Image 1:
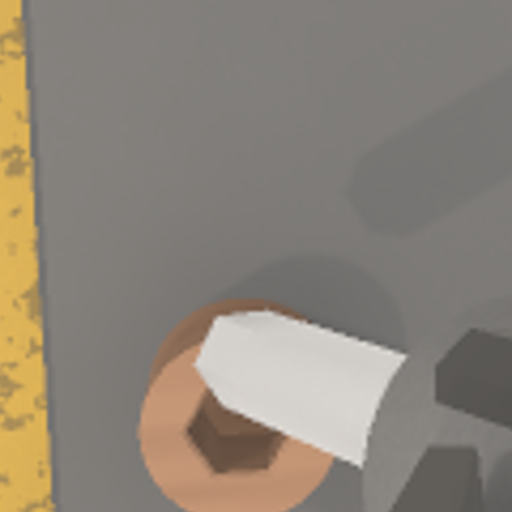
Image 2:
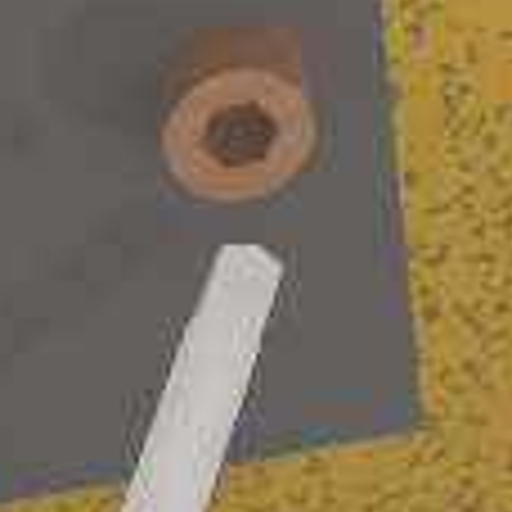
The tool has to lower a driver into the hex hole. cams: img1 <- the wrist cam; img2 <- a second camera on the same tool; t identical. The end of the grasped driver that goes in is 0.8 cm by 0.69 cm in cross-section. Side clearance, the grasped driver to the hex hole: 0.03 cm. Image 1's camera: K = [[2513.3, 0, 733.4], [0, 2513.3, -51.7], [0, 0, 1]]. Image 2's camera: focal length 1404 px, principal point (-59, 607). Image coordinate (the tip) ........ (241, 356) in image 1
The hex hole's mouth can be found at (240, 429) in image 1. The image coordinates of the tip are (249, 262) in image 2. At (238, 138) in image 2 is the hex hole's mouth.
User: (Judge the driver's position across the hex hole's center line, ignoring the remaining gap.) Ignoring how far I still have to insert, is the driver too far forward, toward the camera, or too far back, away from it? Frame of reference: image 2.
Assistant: It's too far back.
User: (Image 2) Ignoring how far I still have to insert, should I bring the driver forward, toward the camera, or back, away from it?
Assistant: I should bring it forward.
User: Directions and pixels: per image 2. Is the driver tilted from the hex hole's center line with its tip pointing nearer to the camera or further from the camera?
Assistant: Nearer
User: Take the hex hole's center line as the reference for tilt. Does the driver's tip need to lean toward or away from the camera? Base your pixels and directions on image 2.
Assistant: It needs to lean away from the camera.
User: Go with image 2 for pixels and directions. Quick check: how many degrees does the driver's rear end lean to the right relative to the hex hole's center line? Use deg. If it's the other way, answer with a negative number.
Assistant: -20
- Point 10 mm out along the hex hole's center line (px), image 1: (235, 472)
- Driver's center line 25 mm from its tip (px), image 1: (356, 400)
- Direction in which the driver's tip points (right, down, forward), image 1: [-0.49, 0.02, 0.87]
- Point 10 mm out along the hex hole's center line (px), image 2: (244, 194)
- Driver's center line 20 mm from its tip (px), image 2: (197, 412)
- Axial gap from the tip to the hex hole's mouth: 9.5 mm
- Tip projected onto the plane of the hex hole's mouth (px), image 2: (244, 208)
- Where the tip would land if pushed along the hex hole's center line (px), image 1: (245, 320)
